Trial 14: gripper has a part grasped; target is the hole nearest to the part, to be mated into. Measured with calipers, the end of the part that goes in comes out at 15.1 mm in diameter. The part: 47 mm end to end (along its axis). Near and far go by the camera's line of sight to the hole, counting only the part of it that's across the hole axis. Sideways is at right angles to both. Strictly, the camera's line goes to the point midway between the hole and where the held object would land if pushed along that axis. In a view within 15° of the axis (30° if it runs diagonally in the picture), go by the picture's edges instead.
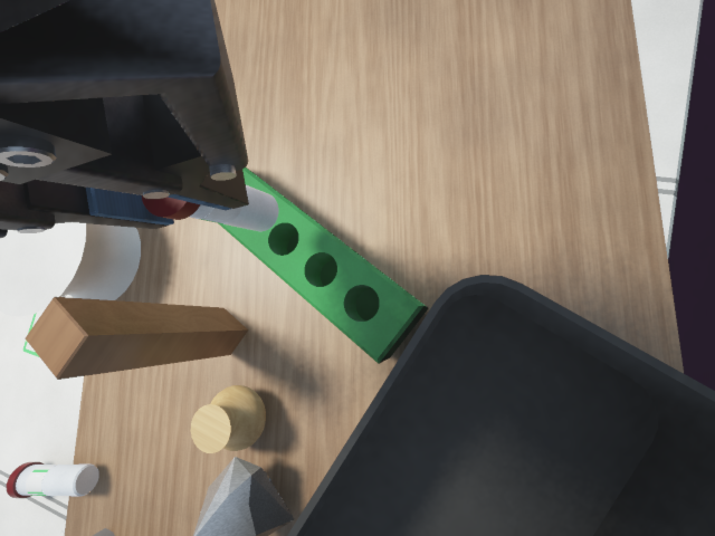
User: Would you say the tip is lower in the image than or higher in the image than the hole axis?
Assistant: Higher

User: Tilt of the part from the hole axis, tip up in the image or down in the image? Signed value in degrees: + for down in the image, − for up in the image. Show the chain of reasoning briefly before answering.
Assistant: Tip at (263, 212)
10 mm back along its center line: (247, 207)
If it were straight, that would be at (249, 204)
The difference has a component of 3.7 px down in the image
At about 2.76 px/mm, that's 3.7 / 2.76 = 1.3 mm
Its tail end leans asin(1.3 / 10) = 7° that way, so its tip points up in the image
Answer: -7

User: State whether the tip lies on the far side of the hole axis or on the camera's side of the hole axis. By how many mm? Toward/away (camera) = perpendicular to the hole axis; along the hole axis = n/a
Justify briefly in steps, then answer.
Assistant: Tip at (263, 212), hole at (283, 238)
Gap along the axis ≈ 28.1 mm
Pushed straight in, it lands at (293, 230)
Its miss has a component of 4.7 px towards the camera
Scale that way ≈ 1.93 px/mm
Offset = 4.7 / 1.93 = 2.4 mm
Answer: 2.4 mm to the camera's side
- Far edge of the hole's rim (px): (270, 231)
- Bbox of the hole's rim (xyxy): [268, 222, 299, 255]
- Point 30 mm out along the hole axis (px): (248, 221)
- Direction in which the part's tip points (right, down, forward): [0.33, 0.04, 0.94]
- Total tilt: 8°
